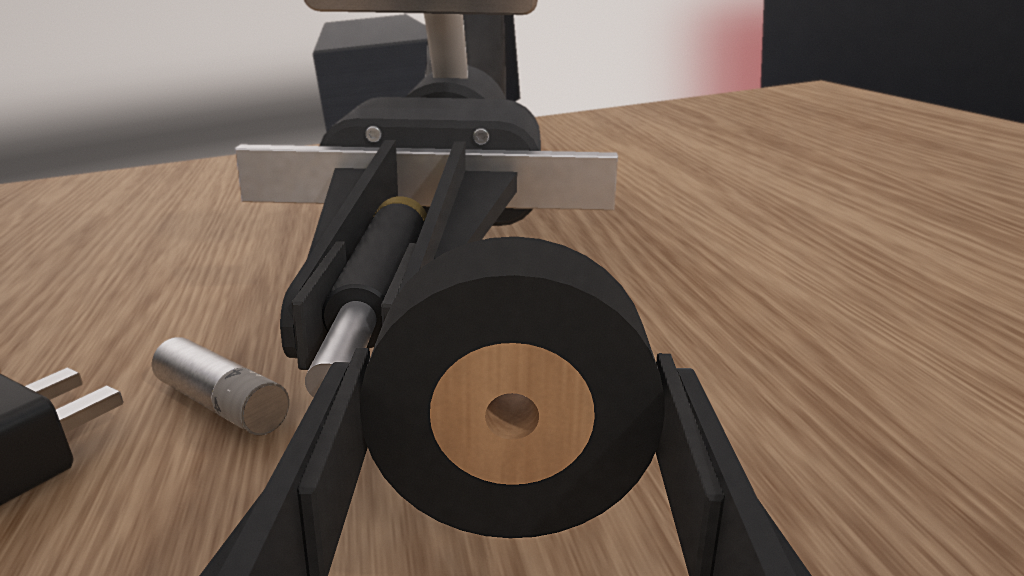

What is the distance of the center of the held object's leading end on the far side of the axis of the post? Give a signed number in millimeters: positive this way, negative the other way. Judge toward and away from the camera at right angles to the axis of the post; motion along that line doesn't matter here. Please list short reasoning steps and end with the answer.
Leading end at (513,361), post at (327,383)
Gap along the axis ≈ 0.1 mm
Pushed straight on, it lands at (513,360)
Its miss has a component of 64.2 px to the near side
Scale that way ≈ 5.44 px/mm
Offset = 64.2 / 5.44 = 11.8 mm
Answer: -11.8
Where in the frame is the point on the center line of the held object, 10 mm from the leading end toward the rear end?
(512,393)
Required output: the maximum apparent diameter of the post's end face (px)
46
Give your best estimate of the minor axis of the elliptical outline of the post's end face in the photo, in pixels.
39
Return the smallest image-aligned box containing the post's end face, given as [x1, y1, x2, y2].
[304, 363, 349, 402]
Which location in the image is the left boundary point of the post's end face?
(305,378)
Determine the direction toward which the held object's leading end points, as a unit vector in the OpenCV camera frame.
[0.01, -0.38, 0.92]
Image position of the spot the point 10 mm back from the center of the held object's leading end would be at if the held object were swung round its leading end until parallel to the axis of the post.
(512,393)
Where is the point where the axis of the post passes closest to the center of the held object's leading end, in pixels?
(327,383)
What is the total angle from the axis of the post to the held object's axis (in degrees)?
0
